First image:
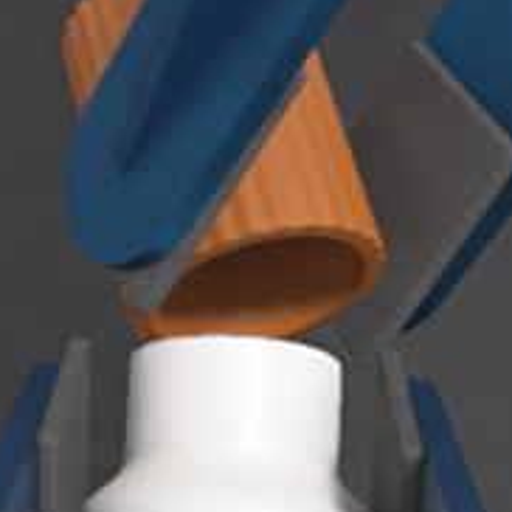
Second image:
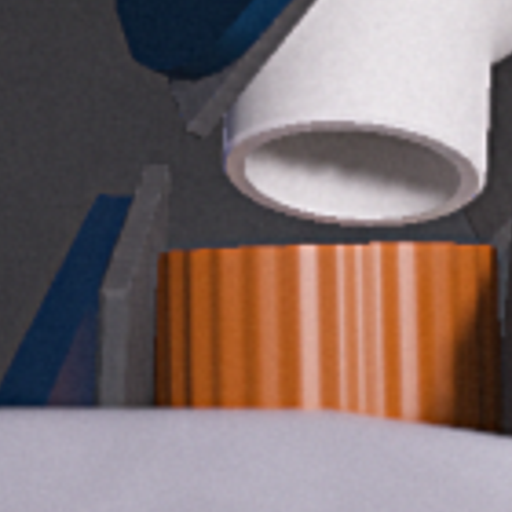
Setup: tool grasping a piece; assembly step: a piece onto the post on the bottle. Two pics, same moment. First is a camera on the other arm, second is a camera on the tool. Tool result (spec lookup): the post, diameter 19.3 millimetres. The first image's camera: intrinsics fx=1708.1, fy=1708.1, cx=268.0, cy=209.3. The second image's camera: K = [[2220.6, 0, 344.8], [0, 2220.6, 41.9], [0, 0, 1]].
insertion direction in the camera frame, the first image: [-0.04, 0.95, -0.31]
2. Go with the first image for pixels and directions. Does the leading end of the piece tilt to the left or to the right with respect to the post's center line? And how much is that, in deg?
17.1 deg right
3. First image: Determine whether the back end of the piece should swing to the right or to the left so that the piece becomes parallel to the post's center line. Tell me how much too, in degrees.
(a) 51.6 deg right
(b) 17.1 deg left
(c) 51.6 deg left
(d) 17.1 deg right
d
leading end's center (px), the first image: [259, 294]
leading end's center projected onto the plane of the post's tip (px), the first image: [256, 361]
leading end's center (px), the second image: [324, 251]
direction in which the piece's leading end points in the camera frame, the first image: [0.26, 0.84, -0.48]
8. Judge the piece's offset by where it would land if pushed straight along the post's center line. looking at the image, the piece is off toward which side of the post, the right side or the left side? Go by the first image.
the right side
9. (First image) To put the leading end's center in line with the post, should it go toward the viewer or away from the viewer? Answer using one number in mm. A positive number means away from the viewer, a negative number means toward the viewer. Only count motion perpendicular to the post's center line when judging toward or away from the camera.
-0.2
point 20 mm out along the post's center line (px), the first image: [246, 156]
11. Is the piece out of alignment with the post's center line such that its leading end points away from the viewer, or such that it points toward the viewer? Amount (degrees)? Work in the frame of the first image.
12.2 deg toward
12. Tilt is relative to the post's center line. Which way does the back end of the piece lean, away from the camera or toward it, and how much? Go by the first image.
Away from the camera, 12.2 degrees.
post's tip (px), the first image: [236, 360]
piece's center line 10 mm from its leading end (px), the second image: [328, 393]
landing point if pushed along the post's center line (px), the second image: [331, 168]
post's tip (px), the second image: [352, 175]
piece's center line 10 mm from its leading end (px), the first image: [233, 204]
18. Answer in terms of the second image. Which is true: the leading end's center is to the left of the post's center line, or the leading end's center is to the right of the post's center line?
left
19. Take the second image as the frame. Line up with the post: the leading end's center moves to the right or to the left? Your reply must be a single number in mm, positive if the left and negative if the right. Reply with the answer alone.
-1.6
